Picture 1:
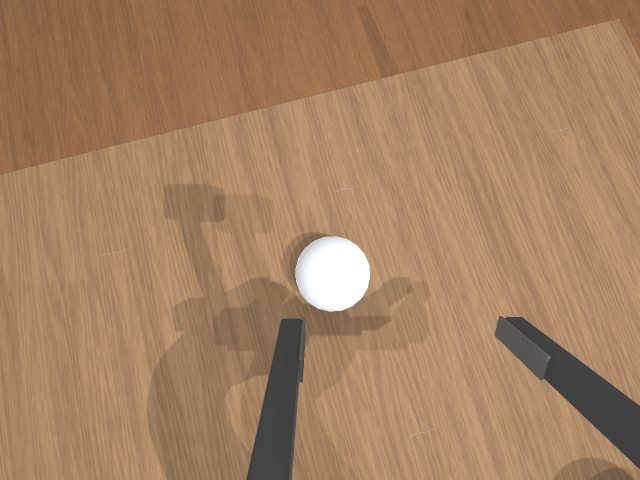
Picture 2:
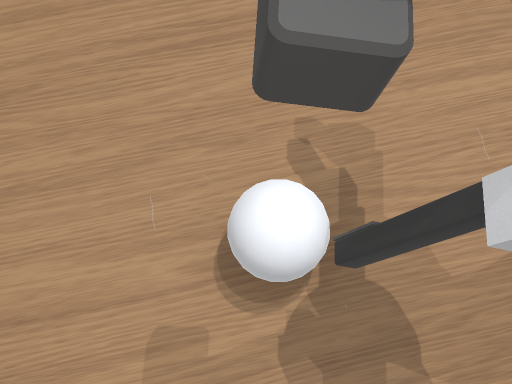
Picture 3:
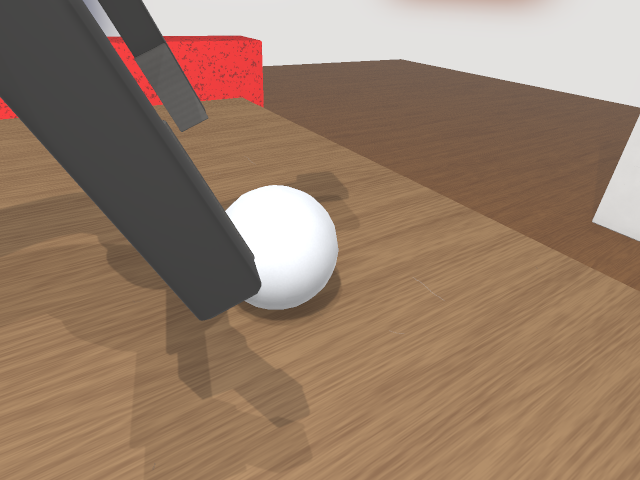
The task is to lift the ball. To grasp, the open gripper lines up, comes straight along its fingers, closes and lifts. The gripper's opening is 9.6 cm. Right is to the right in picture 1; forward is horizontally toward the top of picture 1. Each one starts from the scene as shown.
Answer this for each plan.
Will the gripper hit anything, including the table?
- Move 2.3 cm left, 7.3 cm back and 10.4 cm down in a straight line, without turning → Yes.
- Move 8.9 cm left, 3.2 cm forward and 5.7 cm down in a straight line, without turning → Yes.
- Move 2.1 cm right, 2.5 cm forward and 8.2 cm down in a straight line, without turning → Yes.
